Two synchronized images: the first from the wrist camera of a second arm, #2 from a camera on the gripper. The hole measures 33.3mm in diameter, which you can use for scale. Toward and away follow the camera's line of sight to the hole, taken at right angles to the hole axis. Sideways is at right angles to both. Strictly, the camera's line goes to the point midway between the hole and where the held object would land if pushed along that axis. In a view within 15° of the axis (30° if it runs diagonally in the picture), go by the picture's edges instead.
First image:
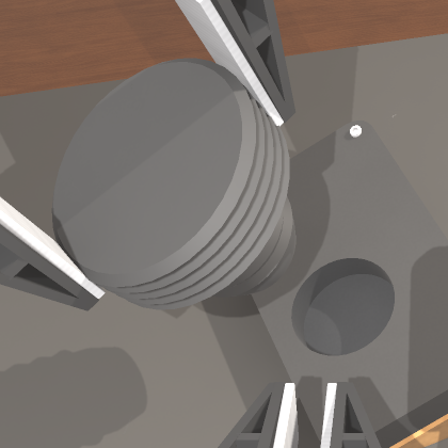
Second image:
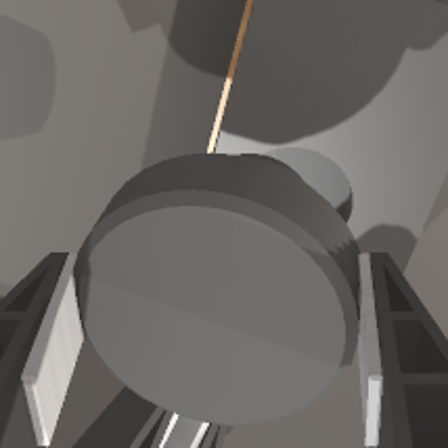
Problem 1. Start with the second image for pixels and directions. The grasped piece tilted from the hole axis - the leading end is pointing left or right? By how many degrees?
Right, 8.8°

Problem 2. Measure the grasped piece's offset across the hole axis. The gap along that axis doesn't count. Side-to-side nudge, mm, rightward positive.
9.0 mm

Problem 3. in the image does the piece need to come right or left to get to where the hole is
right

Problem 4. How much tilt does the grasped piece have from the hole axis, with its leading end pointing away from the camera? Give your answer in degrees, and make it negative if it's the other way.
-0.6

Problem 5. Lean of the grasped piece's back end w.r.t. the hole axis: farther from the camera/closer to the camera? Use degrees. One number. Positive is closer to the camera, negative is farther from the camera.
-0.6

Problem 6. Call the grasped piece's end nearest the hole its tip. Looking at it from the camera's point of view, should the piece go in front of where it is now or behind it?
behind

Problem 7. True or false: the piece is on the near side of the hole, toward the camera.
True
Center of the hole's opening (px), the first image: (342, 305)
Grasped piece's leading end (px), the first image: (254, 250)
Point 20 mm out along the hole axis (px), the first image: (317, 272)
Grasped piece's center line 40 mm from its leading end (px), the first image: (162, 179)
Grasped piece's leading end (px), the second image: (257, 203)
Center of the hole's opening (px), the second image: (292, 201)
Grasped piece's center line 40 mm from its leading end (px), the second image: (218, 303)
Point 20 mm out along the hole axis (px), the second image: (291, 242)
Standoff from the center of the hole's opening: 26.8 mm
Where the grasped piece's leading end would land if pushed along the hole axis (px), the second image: (261, 150)
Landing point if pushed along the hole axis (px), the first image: (293, 296)
